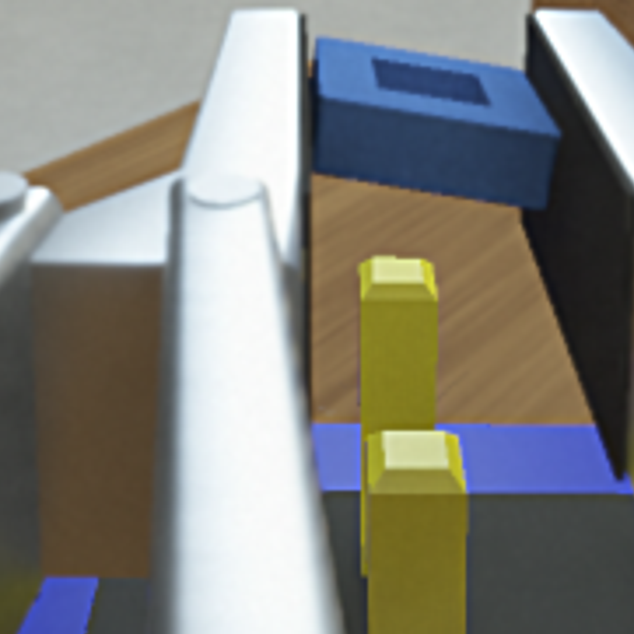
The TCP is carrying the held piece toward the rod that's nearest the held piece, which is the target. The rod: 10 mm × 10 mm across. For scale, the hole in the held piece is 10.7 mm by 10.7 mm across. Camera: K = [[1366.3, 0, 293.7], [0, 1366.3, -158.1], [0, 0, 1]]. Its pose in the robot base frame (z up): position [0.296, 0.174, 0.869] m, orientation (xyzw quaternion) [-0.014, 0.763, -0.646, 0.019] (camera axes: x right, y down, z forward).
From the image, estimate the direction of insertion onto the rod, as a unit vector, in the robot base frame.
[0.00, 0.00, -1.00]

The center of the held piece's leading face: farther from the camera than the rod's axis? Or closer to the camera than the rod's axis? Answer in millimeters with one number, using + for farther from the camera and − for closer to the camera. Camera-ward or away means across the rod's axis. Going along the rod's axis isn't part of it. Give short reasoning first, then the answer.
Lower end at (416, 153), rod at (415, 449)
Gap along the axis ≈ 36.0 mm
Pushed straight on, it lands at (414, 495)
Its miss has a component of 46.4 px closer to the camera
Scale that way ≈ 6.02 px/mm
Offset = 46.4 / 6.02 = 7.7 mm
Answer: -7.7

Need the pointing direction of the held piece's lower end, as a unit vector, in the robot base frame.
[0.18, 0.06, -0.98]

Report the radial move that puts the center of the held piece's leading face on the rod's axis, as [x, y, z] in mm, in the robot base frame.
[-0.4, -7.7, 0.0]

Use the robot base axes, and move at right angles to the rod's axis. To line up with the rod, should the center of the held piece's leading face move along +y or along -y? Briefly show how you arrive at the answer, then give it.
Move right ≈ 0.0 mm, along [-1.00, 0.04, 0.00]
Move farther from the camera ≈ 7.7 mm, along [-0.04, -1.00, 0.00]
y: 0.0 × 0.04 + 7.7 × -1.0 = -7.7 mm
Answer: -y

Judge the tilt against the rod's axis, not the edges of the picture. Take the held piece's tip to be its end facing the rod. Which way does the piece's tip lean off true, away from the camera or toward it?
Toward
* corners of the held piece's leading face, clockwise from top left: (304, 101), (508, 135), (547, 213), (306, 174)
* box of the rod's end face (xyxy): [383, 430, 448, 468]
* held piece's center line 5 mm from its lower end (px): (425, 102)
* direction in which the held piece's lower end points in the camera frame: [-0.17, 0.98, 0.11]
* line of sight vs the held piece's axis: 72°
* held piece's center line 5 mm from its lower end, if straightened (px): (416, 103)
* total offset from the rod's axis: 7.7 mm
